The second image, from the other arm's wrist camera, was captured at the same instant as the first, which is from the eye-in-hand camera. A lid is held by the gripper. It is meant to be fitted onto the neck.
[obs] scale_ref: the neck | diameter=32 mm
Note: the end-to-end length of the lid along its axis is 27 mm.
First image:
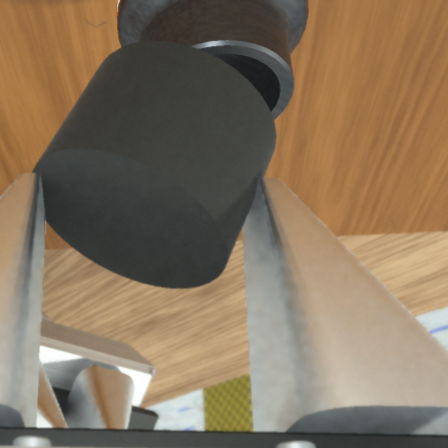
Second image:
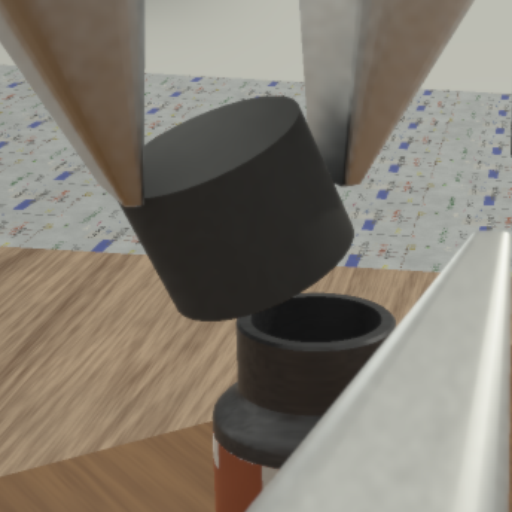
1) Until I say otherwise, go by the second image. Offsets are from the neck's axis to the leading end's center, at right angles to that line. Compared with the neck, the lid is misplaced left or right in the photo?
Left
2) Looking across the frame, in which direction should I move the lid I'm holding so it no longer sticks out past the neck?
To the right.
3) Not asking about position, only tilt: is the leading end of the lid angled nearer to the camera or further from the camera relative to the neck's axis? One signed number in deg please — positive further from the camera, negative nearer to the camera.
7
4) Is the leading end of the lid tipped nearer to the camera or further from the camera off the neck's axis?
Further
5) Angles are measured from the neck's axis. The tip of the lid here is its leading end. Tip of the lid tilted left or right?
Right
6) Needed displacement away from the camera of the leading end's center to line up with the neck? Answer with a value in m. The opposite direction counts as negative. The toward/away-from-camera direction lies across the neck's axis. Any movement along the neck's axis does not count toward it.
-0.0018
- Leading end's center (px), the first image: [181, 119]
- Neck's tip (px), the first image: [216, 98]
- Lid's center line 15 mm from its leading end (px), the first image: [151, 175]
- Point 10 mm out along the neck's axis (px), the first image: [219, 136]
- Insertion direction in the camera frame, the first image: [0.02, -0.88, 0.47]
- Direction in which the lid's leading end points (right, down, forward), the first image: [0.42, -0.78, 0.47]
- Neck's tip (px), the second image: [316, 318]
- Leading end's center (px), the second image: [265, 266]
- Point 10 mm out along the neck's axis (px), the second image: [316, 271]
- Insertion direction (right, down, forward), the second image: [-0.05, 0.92, 0.39]
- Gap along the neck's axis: 0.0105 m
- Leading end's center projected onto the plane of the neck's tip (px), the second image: [266, 315]
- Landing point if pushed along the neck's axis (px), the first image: [179, 79]
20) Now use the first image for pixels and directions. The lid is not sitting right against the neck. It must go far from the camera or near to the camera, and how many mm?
Far from the camera, by 7.0 mm.
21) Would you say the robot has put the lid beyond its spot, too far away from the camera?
No
